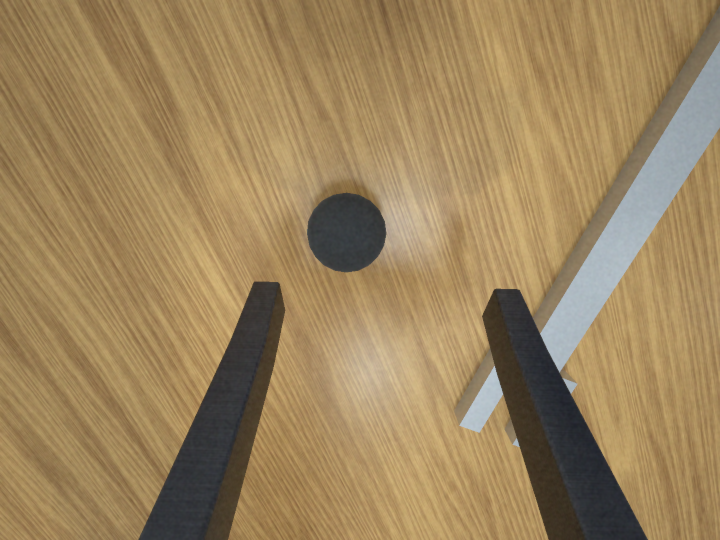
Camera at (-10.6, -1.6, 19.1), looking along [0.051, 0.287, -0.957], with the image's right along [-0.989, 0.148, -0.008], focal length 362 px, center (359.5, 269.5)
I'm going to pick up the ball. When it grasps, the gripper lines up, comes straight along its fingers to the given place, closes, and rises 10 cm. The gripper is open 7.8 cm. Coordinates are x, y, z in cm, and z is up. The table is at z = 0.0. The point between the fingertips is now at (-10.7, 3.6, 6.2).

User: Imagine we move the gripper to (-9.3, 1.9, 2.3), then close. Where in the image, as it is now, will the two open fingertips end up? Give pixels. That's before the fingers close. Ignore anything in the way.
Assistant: (262, 237) and (427, 242)

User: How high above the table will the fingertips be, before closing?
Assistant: 2.3 cm

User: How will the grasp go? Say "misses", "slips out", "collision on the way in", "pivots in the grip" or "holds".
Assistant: holds
